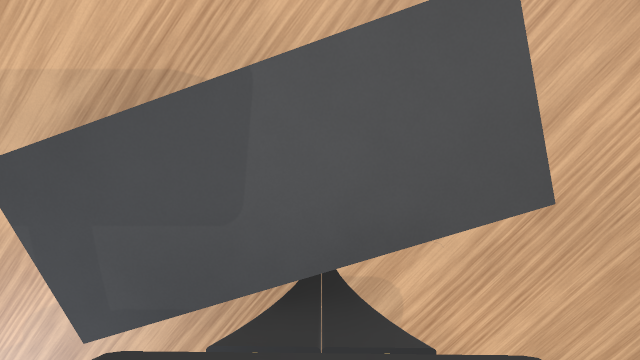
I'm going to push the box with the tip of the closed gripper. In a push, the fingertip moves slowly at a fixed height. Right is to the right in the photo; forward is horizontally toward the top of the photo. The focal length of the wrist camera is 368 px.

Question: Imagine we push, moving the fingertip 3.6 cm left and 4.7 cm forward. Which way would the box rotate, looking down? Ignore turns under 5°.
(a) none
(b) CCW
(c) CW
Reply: c
